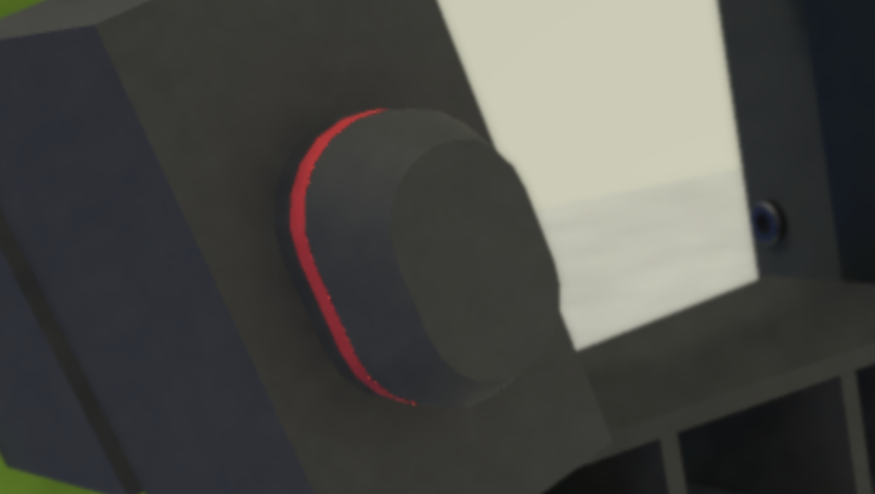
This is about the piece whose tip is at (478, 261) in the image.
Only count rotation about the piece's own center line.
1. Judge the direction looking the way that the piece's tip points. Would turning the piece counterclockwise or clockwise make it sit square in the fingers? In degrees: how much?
Counterclockwise, 13 degrees
